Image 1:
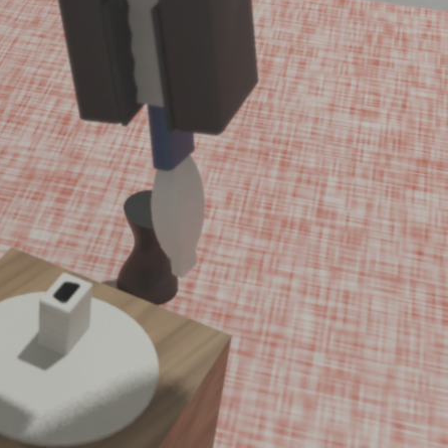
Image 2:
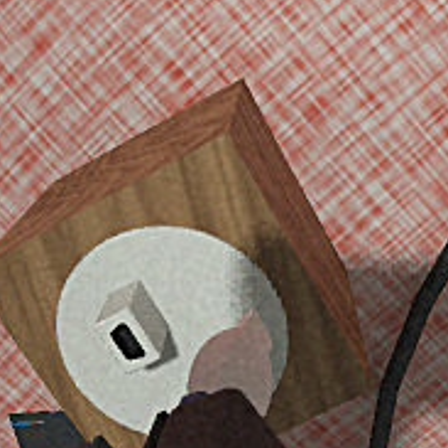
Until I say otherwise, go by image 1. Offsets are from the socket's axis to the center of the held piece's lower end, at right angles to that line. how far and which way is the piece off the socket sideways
28.5 mm right
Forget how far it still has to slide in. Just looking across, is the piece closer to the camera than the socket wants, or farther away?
closer
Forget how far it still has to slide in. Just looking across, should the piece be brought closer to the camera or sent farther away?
farther away
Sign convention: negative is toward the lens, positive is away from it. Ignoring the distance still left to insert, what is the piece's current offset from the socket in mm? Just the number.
-13.3
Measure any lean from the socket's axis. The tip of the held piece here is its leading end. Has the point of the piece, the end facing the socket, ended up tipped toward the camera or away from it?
Toward the camera
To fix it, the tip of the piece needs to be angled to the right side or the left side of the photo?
It needs to be angled to the left side.
